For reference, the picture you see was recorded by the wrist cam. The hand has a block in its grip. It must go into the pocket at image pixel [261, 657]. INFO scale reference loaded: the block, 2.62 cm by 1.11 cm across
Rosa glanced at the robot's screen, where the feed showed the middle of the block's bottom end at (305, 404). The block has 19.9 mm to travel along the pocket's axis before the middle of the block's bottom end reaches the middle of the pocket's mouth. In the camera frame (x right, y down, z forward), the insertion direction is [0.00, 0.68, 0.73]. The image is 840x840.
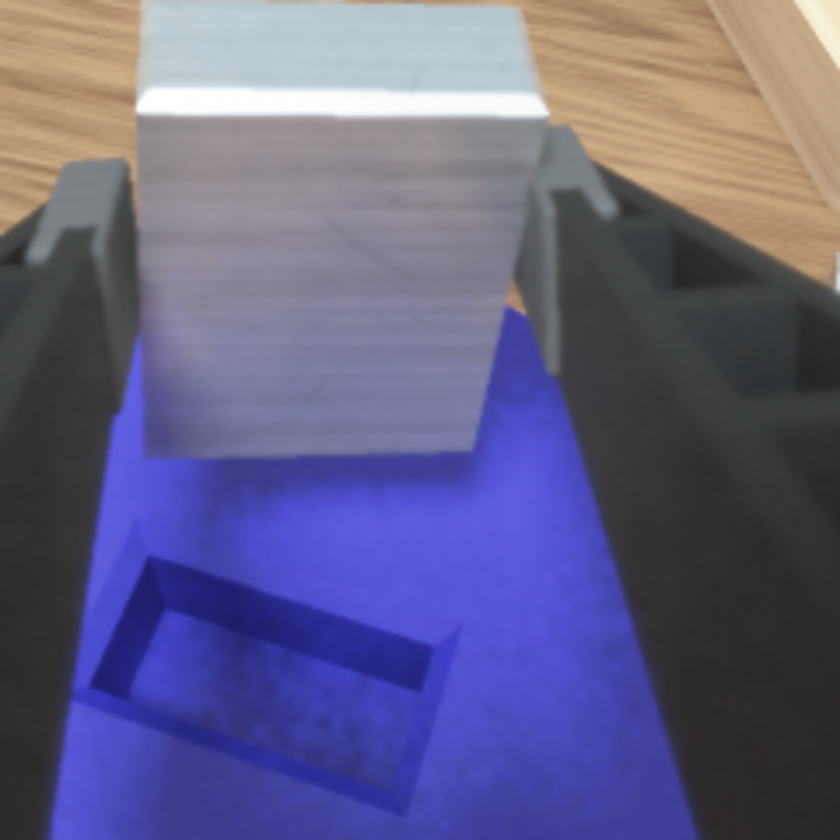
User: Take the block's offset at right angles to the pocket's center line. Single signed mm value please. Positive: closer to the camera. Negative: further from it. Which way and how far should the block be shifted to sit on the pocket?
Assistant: 12.2
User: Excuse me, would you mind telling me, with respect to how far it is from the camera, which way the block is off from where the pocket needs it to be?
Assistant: Too far from the camera
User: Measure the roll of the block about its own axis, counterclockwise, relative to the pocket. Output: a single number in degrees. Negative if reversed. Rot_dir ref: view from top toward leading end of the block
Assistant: +23.4
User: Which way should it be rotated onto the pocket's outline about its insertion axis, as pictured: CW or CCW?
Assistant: CW
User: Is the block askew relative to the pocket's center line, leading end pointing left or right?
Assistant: left
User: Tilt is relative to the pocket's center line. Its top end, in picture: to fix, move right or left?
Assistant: left
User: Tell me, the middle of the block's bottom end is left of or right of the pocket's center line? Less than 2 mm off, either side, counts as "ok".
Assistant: right
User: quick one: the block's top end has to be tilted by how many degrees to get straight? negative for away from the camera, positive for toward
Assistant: +6.0°
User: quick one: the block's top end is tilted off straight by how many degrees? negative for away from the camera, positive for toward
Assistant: -6.0°
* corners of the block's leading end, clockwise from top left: (157, 361), (444, 357), (458, 449), (153, 456)
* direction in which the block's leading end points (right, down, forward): [-0.11, 0.76, 0.64]
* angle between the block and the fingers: 66.8°
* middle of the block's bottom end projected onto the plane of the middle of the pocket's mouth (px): (316, 513)
